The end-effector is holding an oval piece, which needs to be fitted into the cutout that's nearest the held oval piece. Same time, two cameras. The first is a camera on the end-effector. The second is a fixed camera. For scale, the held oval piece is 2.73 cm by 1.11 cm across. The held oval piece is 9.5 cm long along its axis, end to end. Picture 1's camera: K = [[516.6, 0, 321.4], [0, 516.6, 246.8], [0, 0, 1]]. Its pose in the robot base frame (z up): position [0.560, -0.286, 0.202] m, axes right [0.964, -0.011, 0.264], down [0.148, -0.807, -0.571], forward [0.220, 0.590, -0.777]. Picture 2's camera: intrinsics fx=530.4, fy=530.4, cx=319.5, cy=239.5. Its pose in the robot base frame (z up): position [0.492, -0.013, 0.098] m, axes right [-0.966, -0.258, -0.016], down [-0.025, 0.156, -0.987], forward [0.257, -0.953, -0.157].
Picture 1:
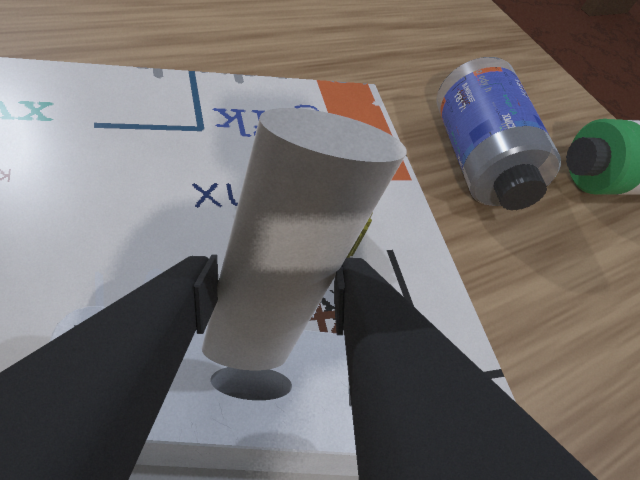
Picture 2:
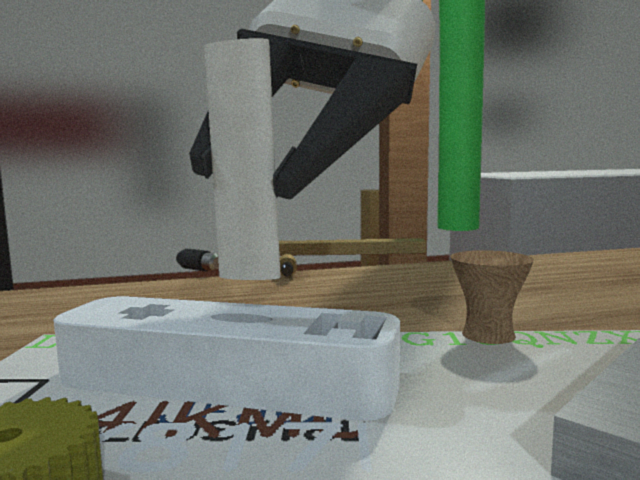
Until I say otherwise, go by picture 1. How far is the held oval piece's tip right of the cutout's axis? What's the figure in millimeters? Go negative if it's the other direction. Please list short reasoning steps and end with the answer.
Lower end at [244, 353], cutout at [252, 382]
Gap along the axis ≈ 18.9 mm
Pushed straight in, it lands at [236, 375]
Its miss has a component of 16.7 px left
Scale that way ≈ 2.89 px/mm
Offset = 16.7 / 2.89 = 5.8 mm
So: -5.8

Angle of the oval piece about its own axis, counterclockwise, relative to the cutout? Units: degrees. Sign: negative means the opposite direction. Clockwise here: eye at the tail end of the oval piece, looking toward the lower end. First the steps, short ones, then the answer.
Across its lower end, its midline runs from [202, 348] to [285, 358]
Matched to the cutout, that would run from [202, 348] to [285, 357]
So it's rolled about 0°
So: 0

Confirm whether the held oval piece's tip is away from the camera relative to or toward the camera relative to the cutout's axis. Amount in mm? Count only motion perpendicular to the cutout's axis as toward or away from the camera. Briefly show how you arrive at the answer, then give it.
Picture 1: lower end at [244, 353], cutout at [252, 382]
Picture 2: lower end at [249, 276], cutout at [241, 317]
Let g be the gap along the axis, d the offset away from picture 1's camera, and s the offset to the right in picture 1
s ≈ -5.8 mm
In picture 1 it looks 7.4 mm out along the axis: 0.38 g + 0.92 d + 0.04 s = 7.4
In picture 2 it looks 16.9 mm out along the axis: 0.96 g - 0.22 d + 0.19 s = 16.9
Solving: g = 18.9 mm, d = 0.5 mm
So: away, 0.5 mm

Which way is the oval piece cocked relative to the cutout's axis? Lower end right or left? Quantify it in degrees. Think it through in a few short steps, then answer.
Lower end at [244, 353]
50 mm back along its center line: [279, 269]
If it were straight, that would be at [275, 268]
The difference has a component of 4.3 px right
At about 4.12 px/mm, that's 4.3 / 4.12 = 1.0 mm
Its tail end leans asin(1.0 / 50) = 1° that way, so its lower end points left
So: left, 1°
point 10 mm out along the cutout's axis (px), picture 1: [256, 371]
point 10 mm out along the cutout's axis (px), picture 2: [240, 295]
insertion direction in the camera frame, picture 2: [0.02, 0.99, 0.16]
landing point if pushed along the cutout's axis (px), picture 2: [251, 320]
